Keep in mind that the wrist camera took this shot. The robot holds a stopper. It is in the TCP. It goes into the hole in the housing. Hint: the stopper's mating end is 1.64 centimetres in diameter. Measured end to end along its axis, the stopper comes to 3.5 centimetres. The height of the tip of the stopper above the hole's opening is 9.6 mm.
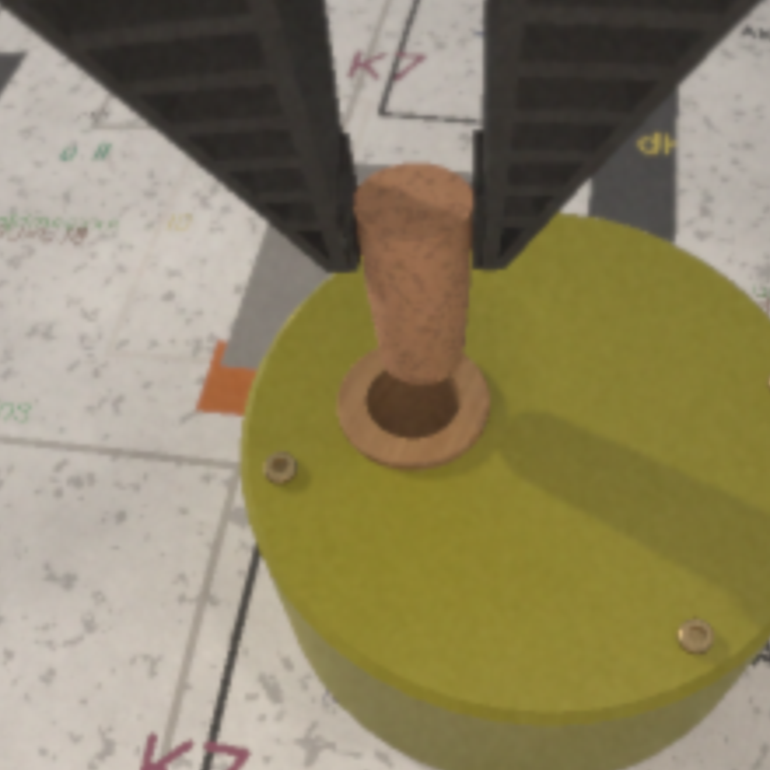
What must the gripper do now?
Tilt the stopper's top 3 degrees closer to the camera, pivoting on its tip. Move the stopper 2 mm left and 3 mm closer to the camera. Then guide it straight in.
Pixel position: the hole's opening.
(413, 398)
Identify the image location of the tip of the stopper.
(422, 351)
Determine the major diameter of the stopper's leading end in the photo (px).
83 px
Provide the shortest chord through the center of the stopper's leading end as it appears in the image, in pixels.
63 px
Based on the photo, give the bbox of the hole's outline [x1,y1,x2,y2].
[366, 360, 460, 438]
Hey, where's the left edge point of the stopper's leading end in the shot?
(381, 354)
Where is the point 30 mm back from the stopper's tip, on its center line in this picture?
(414, 225)
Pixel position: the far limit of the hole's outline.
(411, 360)
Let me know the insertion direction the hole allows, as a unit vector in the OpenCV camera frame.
[0.01, 0.41, 0.91]
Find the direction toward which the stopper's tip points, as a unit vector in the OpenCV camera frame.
[0.02, 0.46, 0.89]
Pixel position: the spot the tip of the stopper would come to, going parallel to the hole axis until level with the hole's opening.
(424, 383)
